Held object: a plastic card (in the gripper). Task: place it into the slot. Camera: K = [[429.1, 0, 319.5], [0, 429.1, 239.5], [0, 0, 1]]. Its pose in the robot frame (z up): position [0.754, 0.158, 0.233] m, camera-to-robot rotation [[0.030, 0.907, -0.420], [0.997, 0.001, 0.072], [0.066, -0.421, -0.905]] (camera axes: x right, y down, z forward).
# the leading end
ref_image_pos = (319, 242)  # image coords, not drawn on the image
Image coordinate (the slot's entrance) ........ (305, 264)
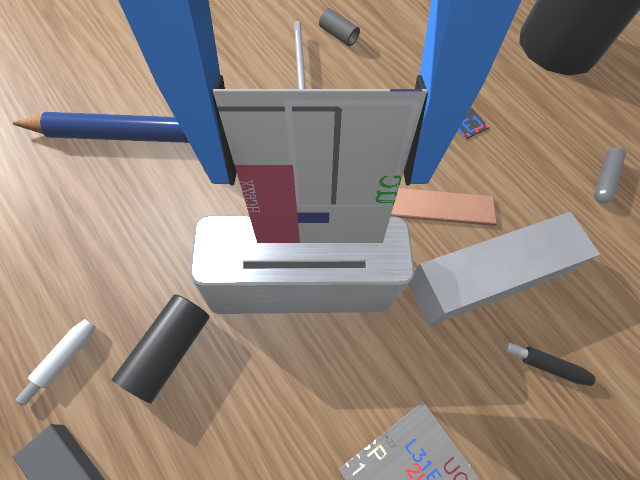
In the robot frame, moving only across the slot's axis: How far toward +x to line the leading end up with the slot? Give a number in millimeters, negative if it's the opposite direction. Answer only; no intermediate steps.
3.9
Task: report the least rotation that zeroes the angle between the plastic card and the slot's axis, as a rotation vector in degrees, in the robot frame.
[-4, 2, 0]
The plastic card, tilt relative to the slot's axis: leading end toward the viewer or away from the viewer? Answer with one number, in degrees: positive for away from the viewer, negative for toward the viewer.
-2
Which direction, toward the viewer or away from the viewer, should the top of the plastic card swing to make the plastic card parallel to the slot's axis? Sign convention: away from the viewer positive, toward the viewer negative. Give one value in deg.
-2
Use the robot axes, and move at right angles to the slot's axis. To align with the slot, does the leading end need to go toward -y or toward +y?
-y
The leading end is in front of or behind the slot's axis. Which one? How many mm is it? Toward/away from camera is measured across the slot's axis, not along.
Behind, 4.7 mm
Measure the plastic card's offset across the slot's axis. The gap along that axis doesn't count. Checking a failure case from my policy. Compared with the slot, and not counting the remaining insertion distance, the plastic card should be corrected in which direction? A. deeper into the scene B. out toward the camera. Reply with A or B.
B
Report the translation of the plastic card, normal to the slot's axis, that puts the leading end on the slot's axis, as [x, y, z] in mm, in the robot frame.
[3.9, -5.7, 0.0]
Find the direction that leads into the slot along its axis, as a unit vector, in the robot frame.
[0.00, 0.00, -1.00]
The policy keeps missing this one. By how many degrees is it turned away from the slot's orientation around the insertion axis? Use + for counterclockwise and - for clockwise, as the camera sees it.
-2°
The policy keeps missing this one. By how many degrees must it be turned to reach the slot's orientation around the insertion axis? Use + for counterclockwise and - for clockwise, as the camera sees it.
2°
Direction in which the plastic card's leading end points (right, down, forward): [0.00, 0.45, 0.89]
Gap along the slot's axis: 16.1 mm
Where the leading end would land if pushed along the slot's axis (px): (317, 256)
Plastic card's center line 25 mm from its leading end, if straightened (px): (324, 214)
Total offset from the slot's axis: 6.9 mm
